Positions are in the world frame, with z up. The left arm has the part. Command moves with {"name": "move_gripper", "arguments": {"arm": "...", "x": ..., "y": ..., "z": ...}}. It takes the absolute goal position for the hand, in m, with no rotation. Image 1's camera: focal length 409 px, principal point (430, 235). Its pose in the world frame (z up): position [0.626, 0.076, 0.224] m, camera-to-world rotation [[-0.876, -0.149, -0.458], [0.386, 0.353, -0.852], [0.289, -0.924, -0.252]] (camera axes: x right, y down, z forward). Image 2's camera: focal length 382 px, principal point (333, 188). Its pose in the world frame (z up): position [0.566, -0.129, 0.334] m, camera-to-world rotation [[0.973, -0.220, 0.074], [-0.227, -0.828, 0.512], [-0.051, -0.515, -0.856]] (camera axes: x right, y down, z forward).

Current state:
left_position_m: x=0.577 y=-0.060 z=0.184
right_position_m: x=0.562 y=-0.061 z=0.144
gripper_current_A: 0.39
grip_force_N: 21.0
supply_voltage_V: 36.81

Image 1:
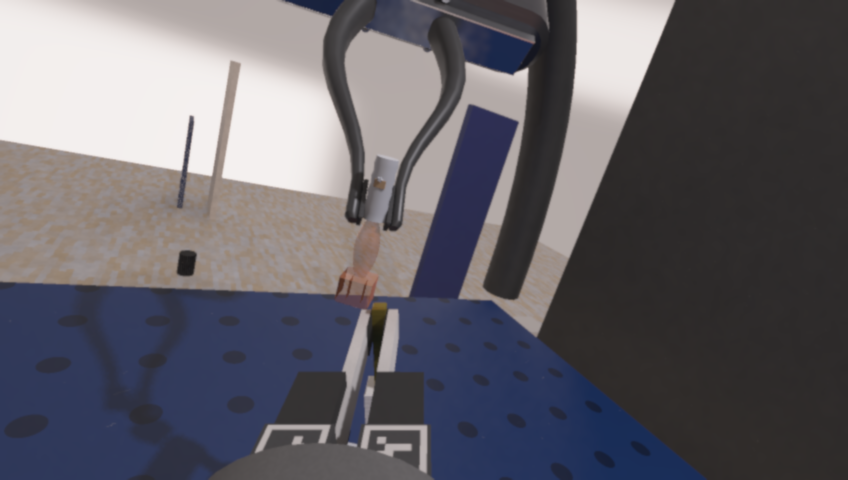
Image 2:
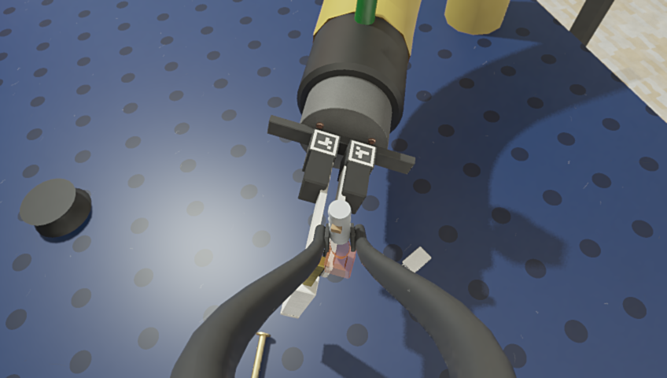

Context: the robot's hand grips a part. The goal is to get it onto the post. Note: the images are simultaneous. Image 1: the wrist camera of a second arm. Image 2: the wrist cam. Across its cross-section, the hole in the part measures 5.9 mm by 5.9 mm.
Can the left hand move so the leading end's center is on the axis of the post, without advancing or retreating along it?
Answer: {"name": "move_gripper", "arguments": {"arm": "left", "x": 0.568, "y": -0.056, "z": 0.187}}
